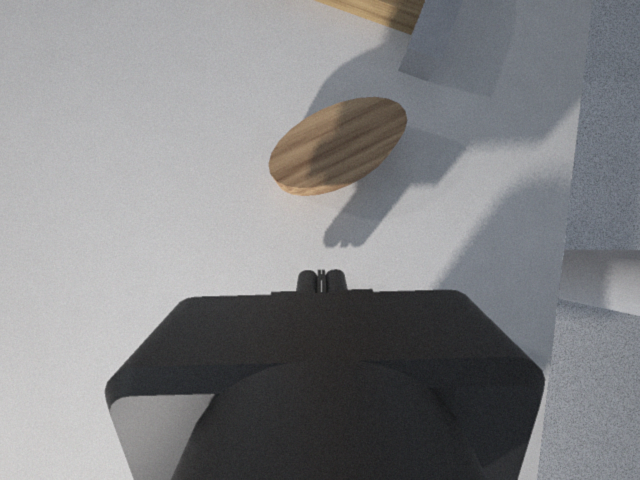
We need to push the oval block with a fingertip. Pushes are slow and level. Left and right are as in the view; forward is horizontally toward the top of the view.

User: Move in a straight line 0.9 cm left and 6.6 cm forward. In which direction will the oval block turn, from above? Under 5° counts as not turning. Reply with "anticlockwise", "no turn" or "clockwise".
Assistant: clockwise
